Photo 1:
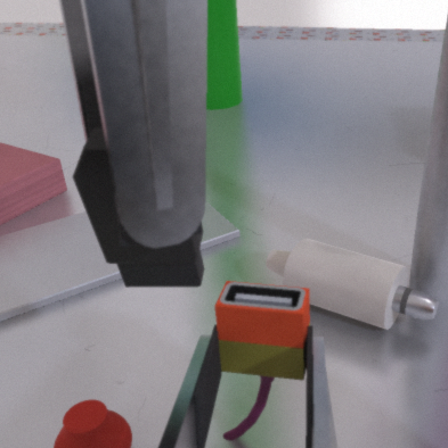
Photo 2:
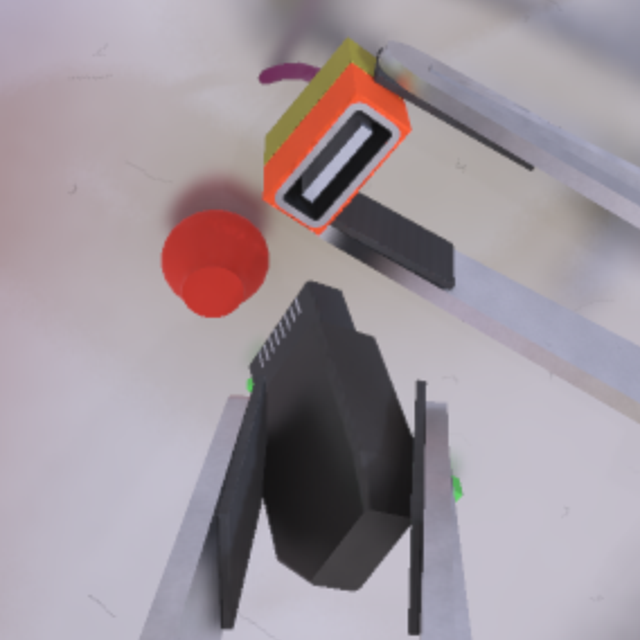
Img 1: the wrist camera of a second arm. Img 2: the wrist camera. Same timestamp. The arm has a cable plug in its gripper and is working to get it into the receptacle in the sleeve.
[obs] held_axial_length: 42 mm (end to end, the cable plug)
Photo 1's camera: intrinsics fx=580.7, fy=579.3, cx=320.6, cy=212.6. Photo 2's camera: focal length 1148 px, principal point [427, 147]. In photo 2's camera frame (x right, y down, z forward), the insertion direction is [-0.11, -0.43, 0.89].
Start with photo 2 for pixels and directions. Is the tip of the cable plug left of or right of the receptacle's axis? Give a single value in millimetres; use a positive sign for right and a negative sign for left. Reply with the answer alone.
-7.8
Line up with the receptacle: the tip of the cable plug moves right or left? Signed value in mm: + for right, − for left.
7.8
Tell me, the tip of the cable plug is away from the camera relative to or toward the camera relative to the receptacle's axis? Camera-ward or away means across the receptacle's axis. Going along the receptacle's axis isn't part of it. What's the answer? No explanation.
away
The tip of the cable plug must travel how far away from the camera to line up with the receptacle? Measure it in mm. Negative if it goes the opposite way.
-22.6
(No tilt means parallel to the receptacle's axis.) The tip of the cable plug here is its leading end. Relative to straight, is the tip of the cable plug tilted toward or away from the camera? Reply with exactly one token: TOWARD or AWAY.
TOWARD
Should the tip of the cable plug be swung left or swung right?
It should be swung right.
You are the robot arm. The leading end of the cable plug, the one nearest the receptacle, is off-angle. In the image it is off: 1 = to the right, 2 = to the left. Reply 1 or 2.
2
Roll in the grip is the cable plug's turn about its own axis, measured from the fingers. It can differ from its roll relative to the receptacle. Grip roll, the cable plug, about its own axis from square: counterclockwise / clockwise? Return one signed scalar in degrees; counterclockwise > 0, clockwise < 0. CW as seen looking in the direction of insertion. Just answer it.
-33
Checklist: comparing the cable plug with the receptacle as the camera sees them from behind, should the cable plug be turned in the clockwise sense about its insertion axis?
Yes
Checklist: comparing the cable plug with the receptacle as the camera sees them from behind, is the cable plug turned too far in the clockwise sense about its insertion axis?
No
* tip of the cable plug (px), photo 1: [165, 277]
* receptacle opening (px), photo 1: [263, 295]
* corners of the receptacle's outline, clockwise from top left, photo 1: [231, 284], [301, 290], [296, 307], [223, 301]
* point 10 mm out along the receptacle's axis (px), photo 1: [261, 264]
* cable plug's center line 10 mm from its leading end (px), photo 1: [157, 249]
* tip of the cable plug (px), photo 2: [294, 328]
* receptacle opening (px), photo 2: [337, 166]
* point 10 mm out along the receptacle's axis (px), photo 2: [340, 197]
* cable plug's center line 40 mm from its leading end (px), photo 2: [357, 538]
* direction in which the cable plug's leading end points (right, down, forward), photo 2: [-0.29, -0.54, 0.79]
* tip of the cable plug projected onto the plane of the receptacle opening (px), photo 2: [294, 293]
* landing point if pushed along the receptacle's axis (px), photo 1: [170, 308]
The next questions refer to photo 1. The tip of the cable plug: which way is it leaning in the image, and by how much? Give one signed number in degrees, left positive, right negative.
-4°
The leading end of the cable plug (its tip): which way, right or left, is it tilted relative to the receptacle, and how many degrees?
Right, 4°
